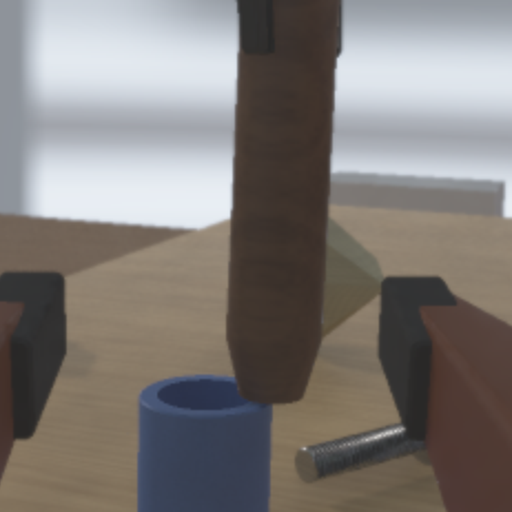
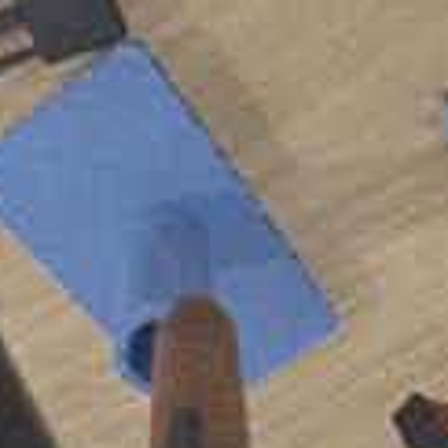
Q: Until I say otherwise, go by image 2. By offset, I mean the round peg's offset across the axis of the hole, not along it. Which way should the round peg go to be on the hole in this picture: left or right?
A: left
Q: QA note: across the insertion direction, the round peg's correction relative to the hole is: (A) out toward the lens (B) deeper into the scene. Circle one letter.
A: B
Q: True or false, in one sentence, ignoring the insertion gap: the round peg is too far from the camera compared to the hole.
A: False, it is not too far from the camera.
